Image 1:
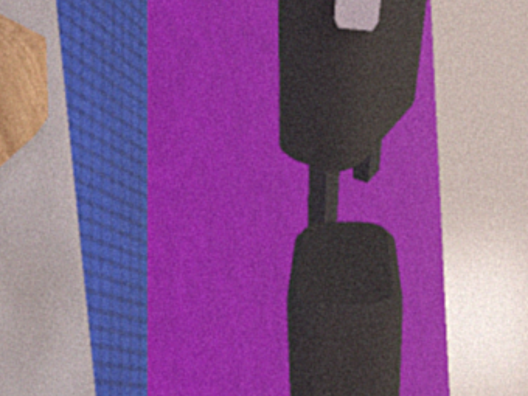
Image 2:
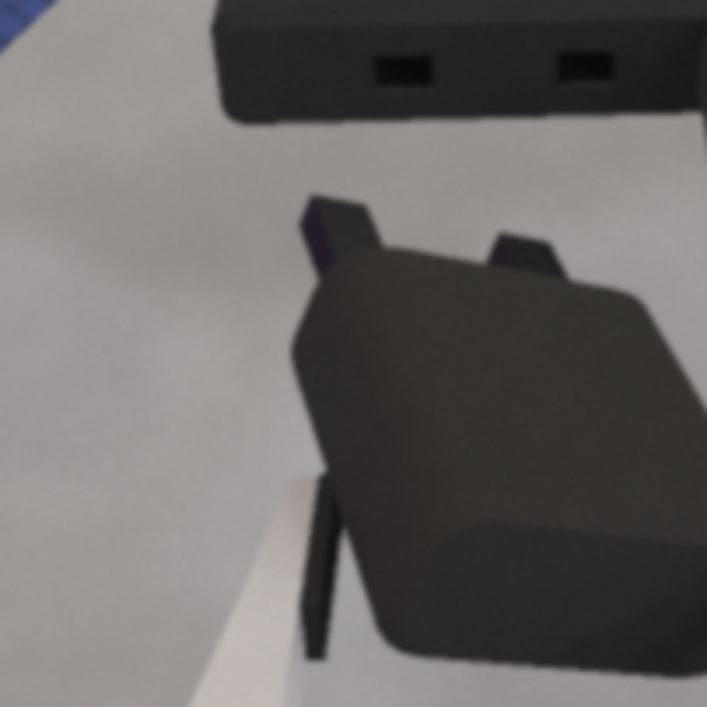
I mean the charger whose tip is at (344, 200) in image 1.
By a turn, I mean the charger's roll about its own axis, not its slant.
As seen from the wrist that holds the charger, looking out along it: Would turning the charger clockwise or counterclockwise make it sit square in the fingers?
counterclockwise
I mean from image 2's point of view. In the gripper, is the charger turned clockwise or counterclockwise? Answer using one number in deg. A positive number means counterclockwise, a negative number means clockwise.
-25
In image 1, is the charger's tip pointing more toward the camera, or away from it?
away
